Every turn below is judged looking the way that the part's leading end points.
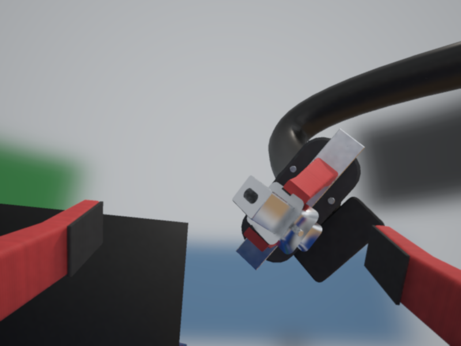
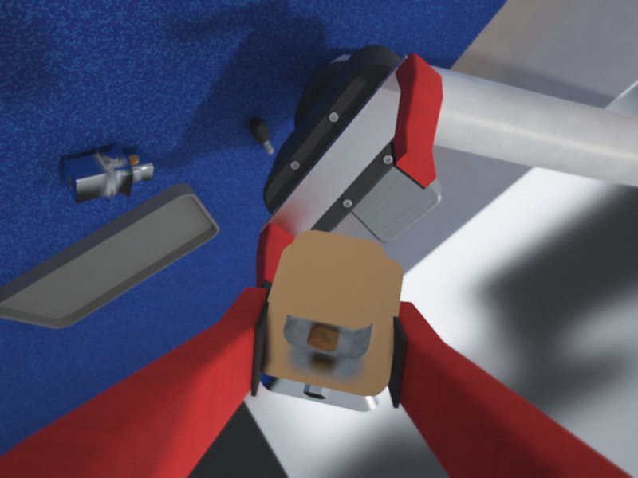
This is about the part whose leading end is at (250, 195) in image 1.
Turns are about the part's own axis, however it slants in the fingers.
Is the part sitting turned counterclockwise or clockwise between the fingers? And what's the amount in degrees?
Clockwise, 8°
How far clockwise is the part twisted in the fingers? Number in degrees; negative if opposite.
8
